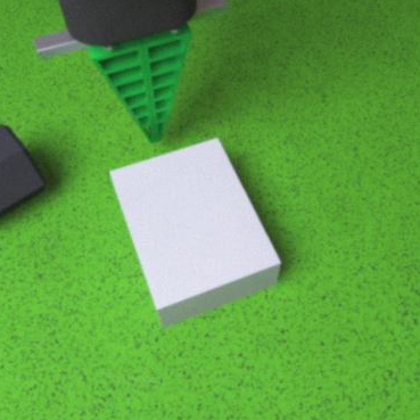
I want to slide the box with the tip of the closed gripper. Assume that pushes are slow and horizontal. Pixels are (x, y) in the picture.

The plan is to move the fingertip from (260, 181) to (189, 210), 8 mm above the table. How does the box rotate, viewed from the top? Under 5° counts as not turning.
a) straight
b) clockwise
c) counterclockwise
c
